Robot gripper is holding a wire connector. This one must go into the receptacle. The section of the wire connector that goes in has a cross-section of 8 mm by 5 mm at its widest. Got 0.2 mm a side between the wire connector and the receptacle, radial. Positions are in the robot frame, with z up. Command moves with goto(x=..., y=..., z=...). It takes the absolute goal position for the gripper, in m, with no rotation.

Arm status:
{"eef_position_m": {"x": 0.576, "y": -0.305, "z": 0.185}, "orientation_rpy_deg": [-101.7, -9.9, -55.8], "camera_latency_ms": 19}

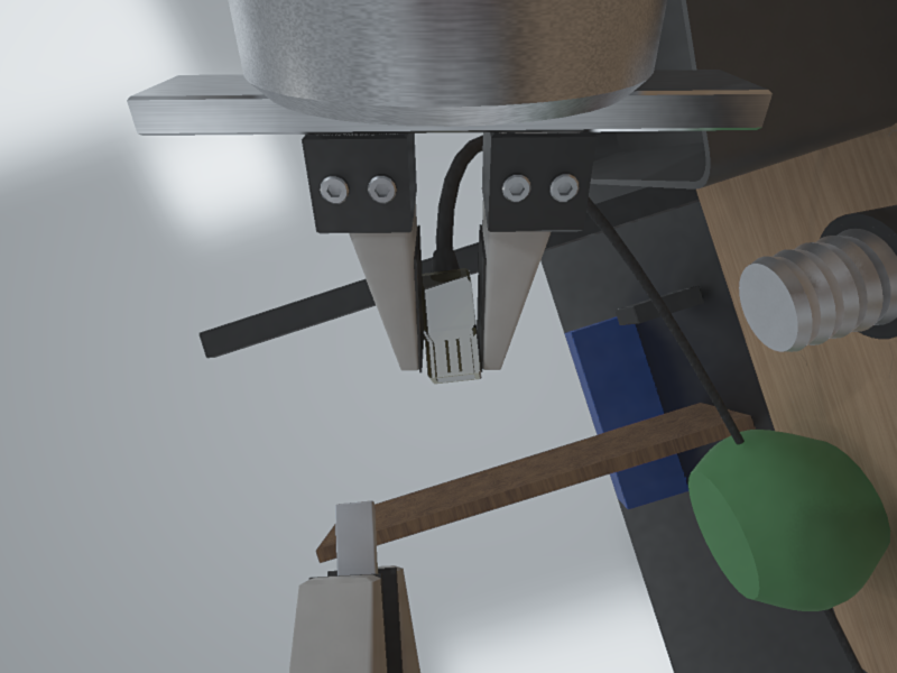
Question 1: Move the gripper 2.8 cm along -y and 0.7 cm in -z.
goto(x=0.576, y=-0.333, z=0.178)
